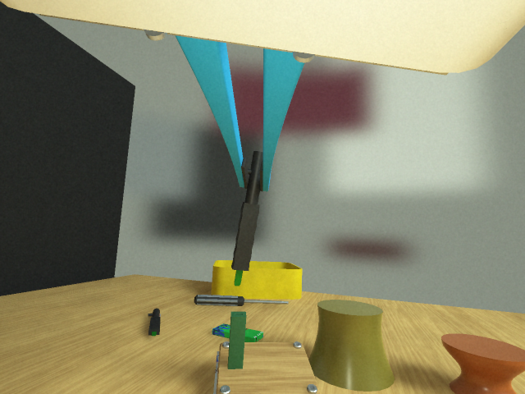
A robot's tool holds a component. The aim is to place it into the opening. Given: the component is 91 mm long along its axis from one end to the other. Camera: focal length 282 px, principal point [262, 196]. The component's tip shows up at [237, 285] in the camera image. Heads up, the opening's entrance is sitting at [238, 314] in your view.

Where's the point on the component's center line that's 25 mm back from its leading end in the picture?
[243, 249]
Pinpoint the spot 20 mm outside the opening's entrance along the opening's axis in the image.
[240, 286]
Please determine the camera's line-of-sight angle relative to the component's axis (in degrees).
69
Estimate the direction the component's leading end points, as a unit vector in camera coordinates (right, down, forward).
[-0.17, 0.98, 0.05]
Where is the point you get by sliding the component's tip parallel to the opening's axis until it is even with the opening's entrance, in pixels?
[235, 315]
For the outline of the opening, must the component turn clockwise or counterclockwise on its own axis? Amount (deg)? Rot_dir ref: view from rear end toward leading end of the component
Can't tell exactly from this view: somewhere between 53° clockwise and 10° counterclockwise. I'd look again from closer, or from another side.
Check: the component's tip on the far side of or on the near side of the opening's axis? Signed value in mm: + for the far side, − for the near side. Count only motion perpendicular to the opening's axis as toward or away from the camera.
-2.3
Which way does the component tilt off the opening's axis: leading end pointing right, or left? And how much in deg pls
6° left
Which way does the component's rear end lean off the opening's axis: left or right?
Right
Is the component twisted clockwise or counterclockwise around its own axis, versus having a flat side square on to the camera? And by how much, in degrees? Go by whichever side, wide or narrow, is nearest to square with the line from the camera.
Hard to tell from this view: probably between 27° clockwise and 36° counterclockwise. I'd look again from closer, or from another side.
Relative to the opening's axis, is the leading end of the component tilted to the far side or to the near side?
Near side
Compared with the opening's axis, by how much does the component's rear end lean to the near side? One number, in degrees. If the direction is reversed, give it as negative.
-4
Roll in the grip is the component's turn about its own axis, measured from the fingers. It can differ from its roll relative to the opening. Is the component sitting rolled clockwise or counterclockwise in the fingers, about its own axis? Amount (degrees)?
Unclear from this view: somewhere between 31° clockwise and 31° counterclockwise. I'd look again from closer, or from another side.
